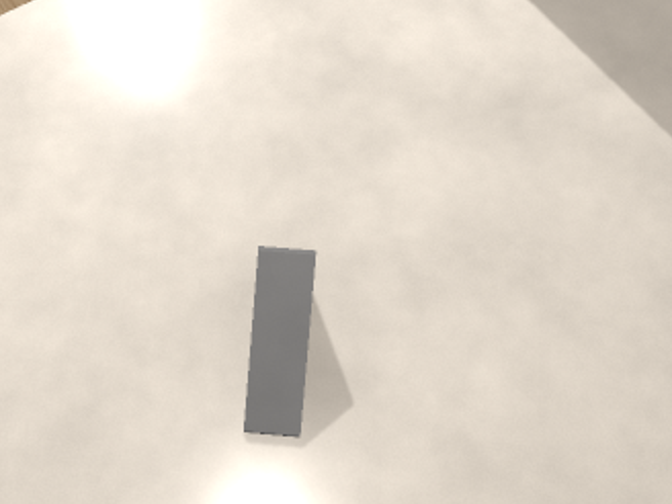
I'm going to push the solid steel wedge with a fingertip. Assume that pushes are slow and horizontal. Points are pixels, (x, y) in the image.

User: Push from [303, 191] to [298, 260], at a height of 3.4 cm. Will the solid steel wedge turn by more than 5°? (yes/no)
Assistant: no
